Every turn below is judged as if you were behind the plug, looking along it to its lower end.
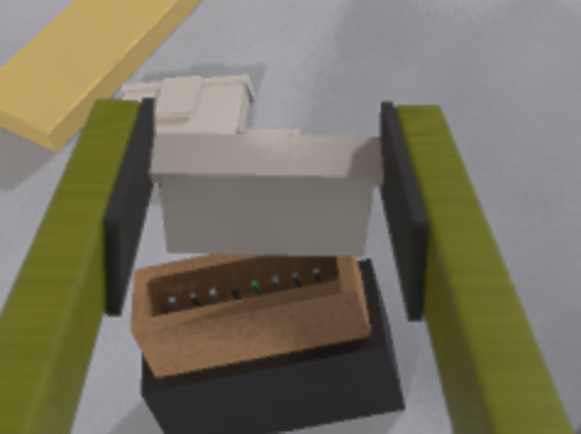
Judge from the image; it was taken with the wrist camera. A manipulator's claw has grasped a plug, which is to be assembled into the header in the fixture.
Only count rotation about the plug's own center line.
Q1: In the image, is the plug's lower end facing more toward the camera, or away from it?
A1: away
